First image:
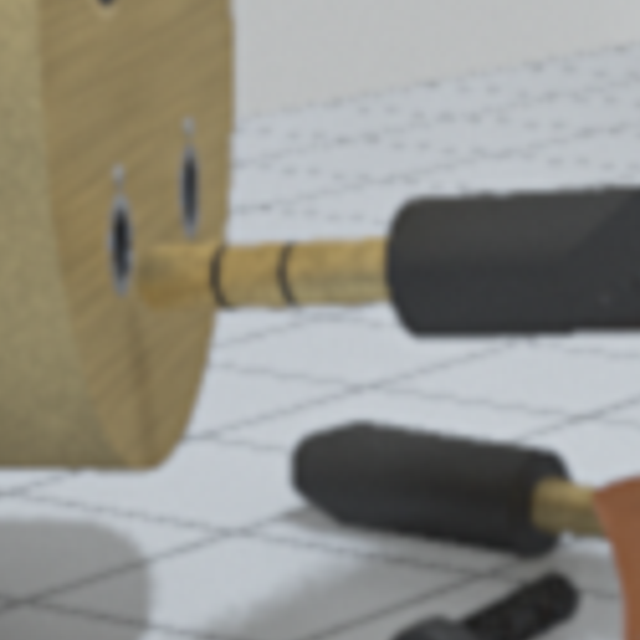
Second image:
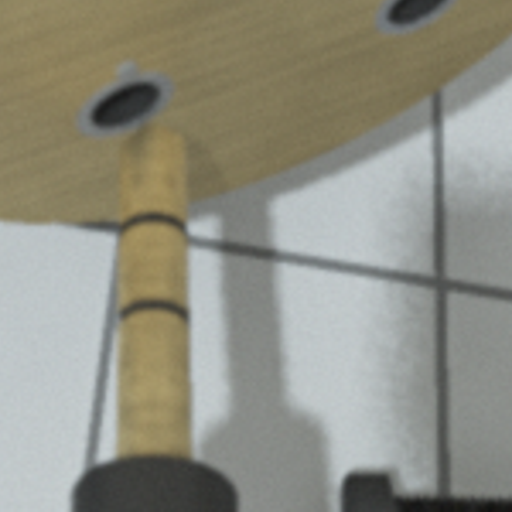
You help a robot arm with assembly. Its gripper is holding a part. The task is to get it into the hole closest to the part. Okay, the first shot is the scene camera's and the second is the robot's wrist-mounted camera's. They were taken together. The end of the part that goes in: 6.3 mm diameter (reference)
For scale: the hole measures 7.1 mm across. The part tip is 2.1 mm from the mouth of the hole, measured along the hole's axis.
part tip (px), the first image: (149, 280)
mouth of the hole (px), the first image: (120, 244)
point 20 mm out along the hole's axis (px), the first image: (329, 246)
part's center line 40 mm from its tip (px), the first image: (515, 264)
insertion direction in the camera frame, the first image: [-1.00, -0.02, 0.08]
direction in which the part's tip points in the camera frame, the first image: [-0.90, -0.02, 0.44]
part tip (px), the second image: (153, 139)
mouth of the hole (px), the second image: (125, 104)
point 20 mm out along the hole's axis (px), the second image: (205, 325)
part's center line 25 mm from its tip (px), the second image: (154, 429)
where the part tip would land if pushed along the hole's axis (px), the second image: (145, 119)
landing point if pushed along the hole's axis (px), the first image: (127, 280)

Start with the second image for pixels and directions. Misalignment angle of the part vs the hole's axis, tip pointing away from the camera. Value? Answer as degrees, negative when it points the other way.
11.0

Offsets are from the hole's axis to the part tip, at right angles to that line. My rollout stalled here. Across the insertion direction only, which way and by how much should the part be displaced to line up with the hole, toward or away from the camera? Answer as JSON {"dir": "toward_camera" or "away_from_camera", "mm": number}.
{"dir": "toward_camera", "mm": 4.2}

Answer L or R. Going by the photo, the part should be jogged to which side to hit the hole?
L

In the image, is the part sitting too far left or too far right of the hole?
Right

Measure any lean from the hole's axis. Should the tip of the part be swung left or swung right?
It should be swung left.

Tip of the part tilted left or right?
Right

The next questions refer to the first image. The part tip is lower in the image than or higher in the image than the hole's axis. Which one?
lower

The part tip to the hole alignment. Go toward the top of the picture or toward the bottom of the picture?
up
